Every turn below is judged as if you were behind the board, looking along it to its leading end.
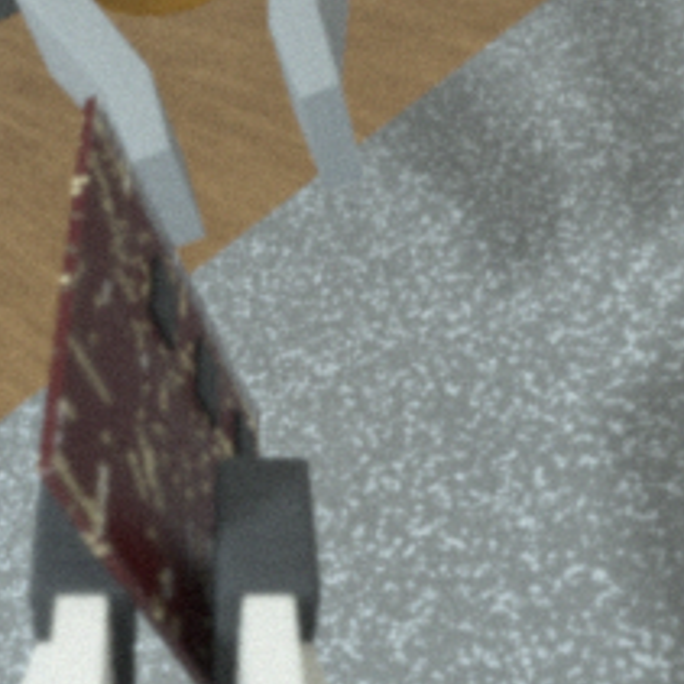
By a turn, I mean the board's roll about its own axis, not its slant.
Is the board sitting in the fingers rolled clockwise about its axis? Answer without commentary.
no

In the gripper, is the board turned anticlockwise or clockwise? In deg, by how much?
anticlockwise, 22°
